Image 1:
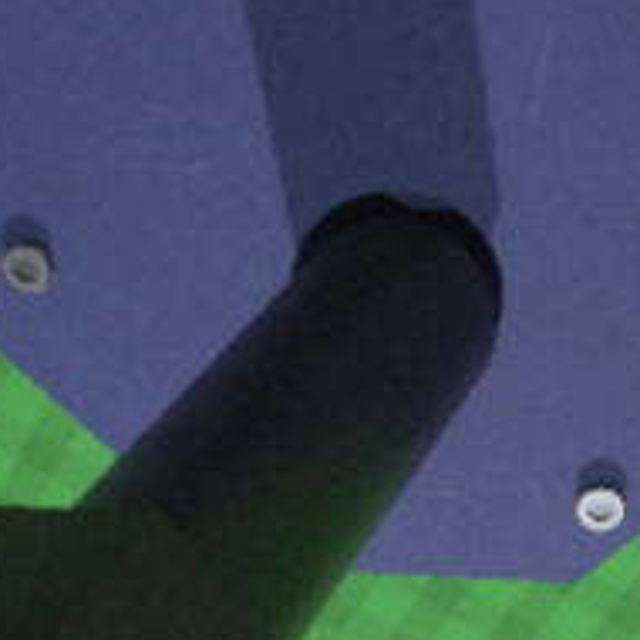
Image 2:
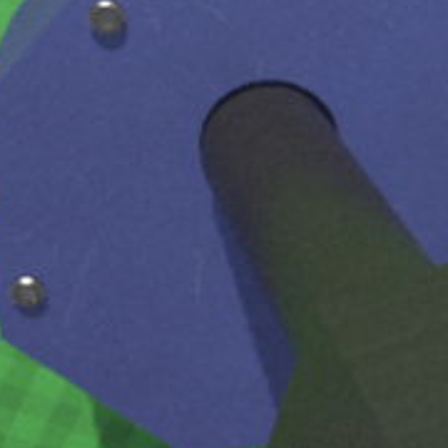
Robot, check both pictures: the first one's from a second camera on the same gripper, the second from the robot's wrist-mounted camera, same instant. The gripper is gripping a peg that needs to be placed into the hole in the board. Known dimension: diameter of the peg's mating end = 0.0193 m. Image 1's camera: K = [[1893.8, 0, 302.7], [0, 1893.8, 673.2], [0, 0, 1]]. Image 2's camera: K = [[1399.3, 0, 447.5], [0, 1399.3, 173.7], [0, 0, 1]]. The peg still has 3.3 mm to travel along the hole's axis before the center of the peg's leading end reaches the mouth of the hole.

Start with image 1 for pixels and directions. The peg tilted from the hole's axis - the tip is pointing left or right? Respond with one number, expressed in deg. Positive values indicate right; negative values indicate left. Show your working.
Tip at (398, 317)
50 mm back along its center line: (188, 575)
If it were straight, that would be at (335, 594)
The difference has a component of 148.5 px left
At about 13.69 px/mm, that's 148.5 / 13.69 = 10.8 mm
Its tail end leans asin(10.8 / 50) = 12° that way, so its tip points right
Answer: 12
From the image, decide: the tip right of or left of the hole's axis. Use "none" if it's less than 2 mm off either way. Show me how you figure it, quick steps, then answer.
Tip at (398, 317), hole at (395, 294)
Gap along the axis ≈ 3.3 mm
Pushed straight in, it lands at (401, 303)
Its miss has a component of 7.7 px right
Scale that way ≈ 10.48 px/mm
Offset = 7.7 / 10.48 = 0.7 mm
Answer: none
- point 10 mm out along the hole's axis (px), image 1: (385, 337)
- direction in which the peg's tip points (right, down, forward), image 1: [0.35, -0.53, 0.78]
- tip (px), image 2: (265, 149)
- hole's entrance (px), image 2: (270, 144)
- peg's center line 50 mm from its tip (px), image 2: (368, 316)
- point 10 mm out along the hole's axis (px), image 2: (271, 173)
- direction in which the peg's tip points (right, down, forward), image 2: [-0.35, -0.40, 0.85]
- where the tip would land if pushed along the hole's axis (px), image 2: (265, 139)
